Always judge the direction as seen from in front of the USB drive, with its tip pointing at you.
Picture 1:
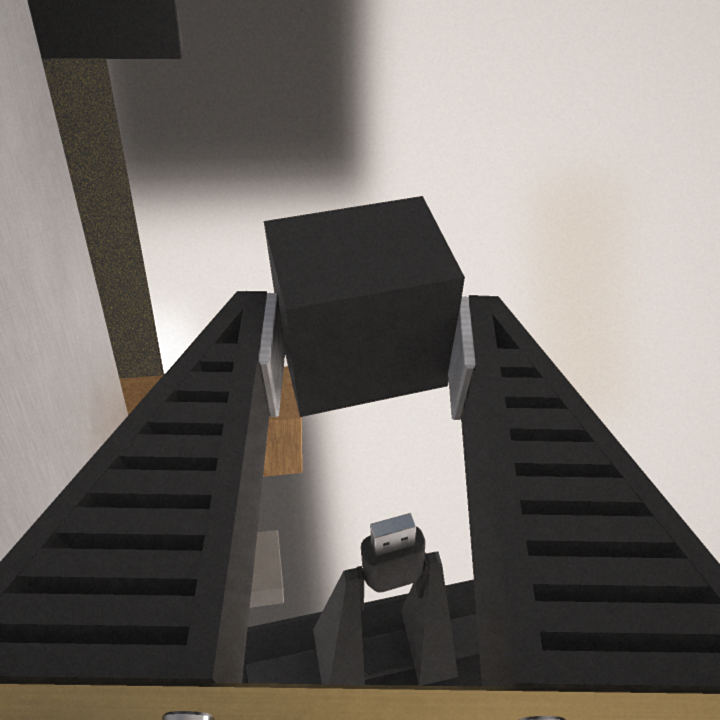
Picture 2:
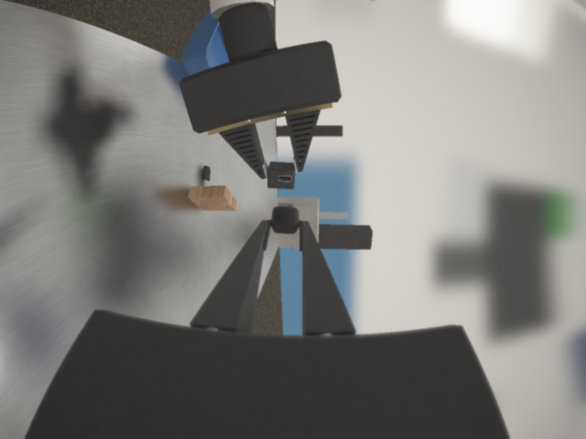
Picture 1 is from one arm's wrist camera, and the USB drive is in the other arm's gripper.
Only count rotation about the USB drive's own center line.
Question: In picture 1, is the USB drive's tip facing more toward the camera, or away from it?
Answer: toward

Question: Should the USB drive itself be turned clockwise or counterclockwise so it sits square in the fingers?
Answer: clockwise
